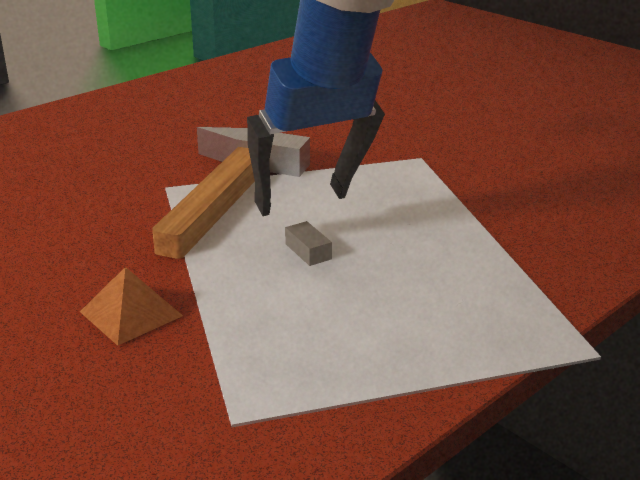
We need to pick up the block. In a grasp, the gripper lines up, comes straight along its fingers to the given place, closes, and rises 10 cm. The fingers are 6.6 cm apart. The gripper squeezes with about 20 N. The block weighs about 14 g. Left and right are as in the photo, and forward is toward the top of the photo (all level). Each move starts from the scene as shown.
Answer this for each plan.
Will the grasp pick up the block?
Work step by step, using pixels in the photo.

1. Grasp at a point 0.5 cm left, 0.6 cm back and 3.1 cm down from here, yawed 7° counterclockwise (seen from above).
Open fingertips: (262, 244) and (326, 224)
Their height above the table: 0.7 cm
Way in: clear.
The fingers overlap it by 1.4 cm from their tips.
Width at the pads: 2.1 cm
Once gripped, the pads press on it head-on.
Weight: about 14 g
Center of mass: (308, 243)
The pads can hold that.
Answer: Yes

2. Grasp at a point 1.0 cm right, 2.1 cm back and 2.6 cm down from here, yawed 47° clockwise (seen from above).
Open fingertips: (276, 230) and (348, 244)
Their height above the table: 1.3 cm
Way in: clear.
The fingers overlap it by 0.8 cm from their tips.
Width at the pads: 4.5 cm
Once gripped, the pads press on it head-on.
Weight: about 14 g
Center of mass: (308, 243)
The pads can hold that.
Answer: Yes
